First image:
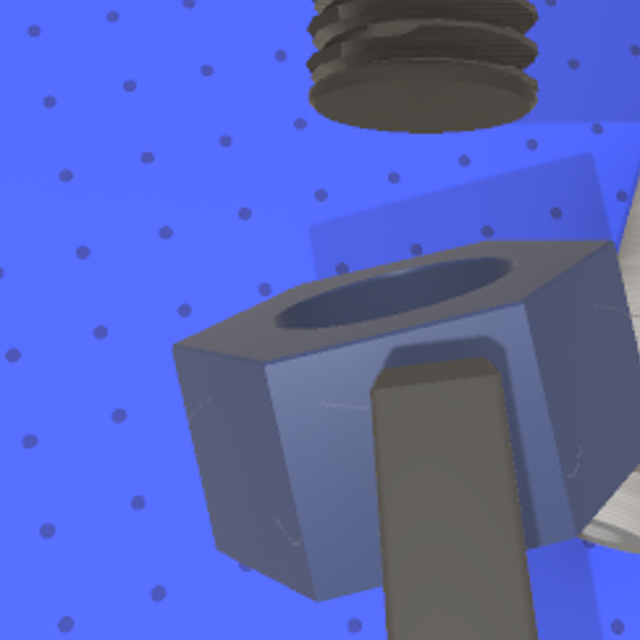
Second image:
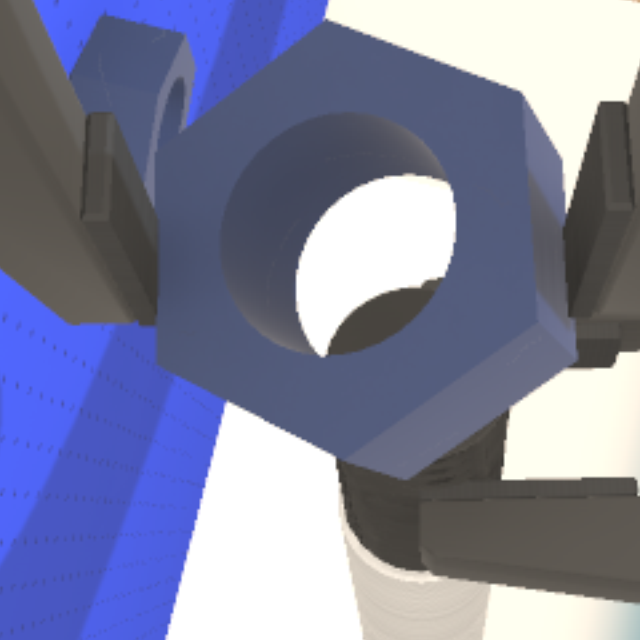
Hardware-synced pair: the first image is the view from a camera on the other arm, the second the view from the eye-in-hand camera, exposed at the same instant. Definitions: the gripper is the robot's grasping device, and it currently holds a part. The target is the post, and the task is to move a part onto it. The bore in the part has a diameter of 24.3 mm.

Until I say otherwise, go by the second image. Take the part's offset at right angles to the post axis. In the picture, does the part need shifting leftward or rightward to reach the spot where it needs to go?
It needs shifting rightward.
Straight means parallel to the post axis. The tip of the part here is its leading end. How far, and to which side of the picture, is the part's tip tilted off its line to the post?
17° to the right
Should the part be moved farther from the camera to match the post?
No
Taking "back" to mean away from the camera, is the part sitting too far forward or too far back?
too far back
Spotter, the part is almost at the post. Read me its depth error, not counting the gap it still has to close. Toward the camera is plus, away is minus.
-2.7 mm
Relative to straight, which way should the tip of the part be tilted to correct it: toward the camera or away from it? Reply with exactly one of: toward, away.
toward
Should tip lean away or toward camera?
toward
